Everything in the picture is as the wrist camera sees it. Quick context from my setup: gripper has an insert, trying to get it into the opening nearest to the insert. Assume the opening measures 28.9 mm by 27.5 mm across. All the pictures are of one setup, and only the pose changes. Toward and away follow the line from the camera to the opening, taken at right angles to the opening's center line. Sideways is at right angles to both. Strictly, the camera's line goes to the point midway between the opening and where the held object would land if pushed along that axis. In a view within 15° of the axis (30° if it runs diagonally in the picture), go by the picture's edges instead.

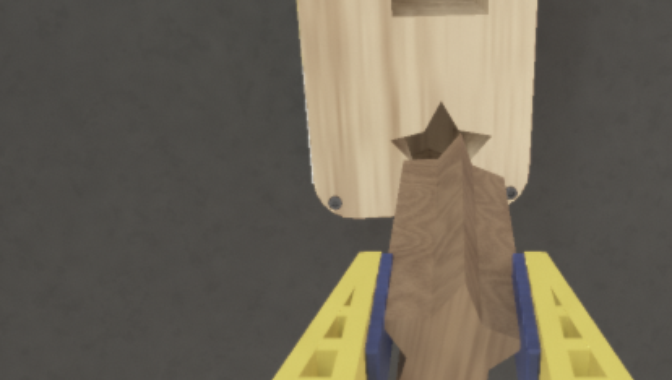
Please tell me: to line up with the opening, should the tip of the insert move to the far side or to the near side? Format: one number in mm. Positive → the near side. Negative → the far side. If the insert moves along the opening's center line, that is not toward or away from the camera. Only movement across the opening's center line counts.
+2.2
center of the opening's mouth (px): [441, 154]

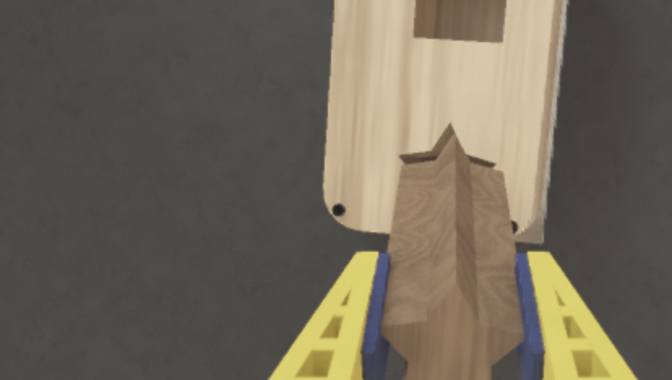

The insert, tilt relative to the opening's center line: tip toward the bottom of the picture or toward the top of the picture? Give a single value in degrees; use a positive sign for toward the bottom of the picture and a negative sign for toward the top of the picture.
-21

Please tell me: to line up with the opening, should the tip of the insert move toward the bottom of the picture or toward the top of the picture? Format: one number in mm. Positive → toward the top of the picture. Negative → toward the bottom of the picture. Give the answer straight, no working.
+2.1
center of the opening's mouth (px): [445, 176]

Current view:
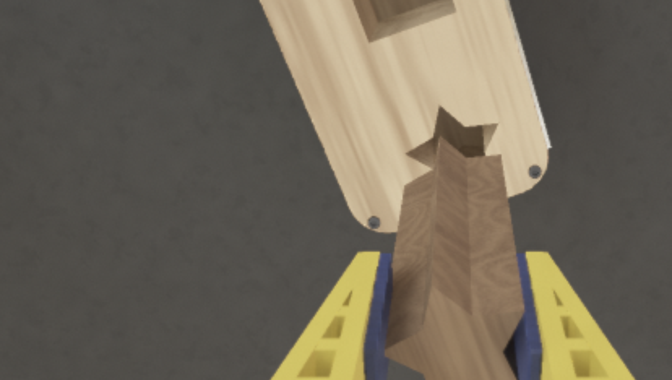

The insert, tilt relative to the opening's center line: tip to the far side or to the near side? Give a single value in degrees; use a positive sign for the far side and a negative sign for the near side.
0

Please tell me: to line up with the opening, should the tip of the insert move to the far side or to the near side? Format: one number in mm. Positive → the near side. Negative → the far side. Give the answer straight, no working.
0.0
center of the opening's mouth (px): [456, 153]

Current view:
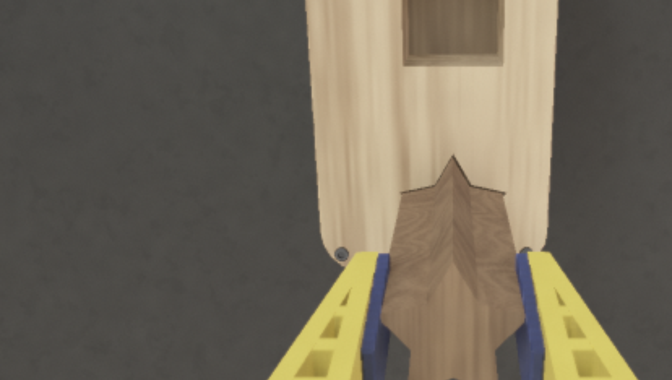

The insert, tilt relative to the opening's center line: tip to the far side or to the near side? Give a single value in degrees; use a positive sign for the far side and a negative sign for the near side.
0

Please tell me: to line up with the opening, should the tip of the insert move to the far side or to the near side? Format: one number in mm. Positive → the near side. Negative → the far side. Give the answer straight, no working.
-0.4
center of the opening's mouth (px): [453, 209]

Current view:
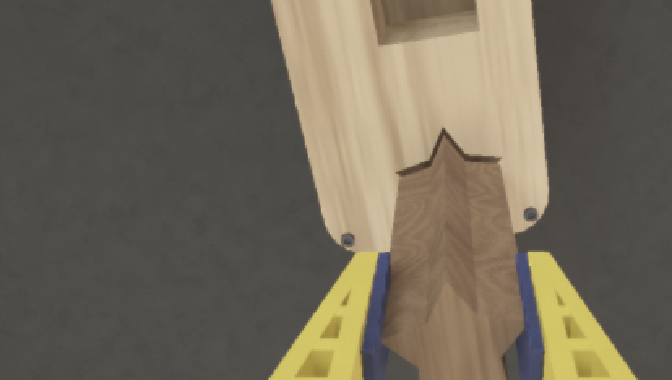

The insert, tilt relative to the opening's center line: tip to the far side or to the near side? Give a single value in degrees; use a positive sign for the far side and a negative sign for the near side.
0

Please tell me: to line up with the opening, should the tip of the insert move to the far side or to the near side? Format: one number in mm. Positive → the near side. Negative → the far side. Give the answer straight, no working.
+0.4
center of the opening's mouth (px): [451, 181]

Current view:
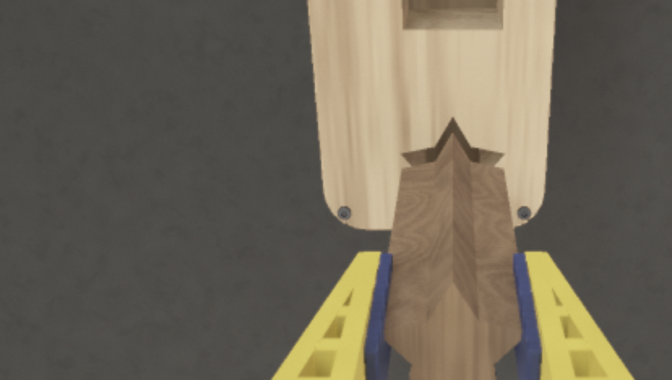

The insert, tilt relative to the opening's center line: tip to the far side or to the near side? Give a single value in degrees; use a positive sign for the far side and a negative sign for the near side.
0

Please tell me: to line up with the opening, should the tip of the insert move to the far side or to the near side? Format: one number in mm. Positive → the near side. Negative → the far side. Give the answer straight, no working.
0.0
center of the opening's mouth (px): [452, 170]

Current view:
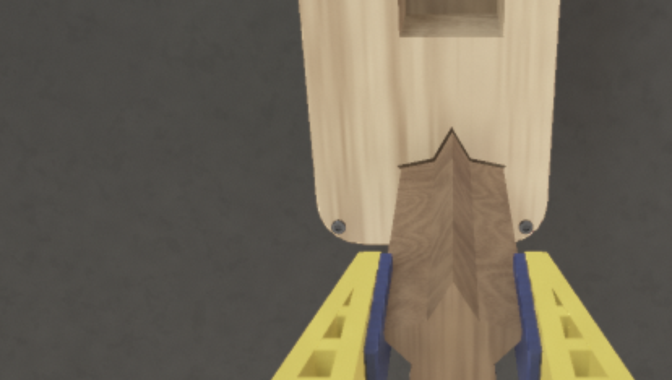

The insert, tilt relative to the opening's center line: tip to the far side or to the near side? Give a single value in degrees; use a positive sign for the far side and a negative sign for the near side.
0

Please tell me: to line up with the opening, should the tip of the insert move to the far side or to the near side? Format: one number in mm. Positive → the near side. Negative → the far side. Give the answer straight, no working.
+0.3
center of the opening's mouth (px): [451, 182]

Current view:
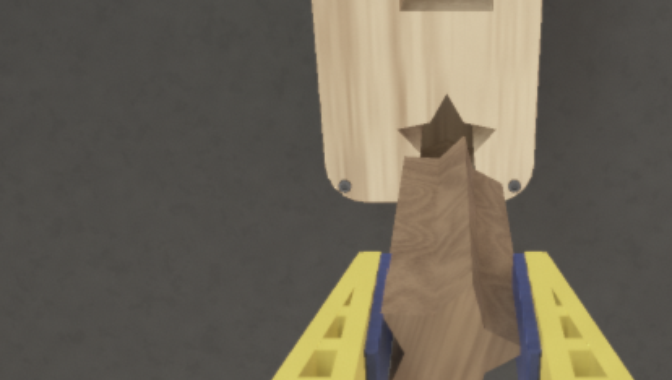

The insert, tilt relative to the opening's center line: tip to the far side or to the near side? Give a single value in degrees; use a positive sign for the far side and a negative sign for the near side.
0

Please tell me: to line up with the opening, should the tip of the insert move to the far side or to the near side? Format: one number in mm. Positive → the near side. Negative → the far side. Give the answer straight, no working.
+2.0
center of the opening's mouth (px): [447, 145]
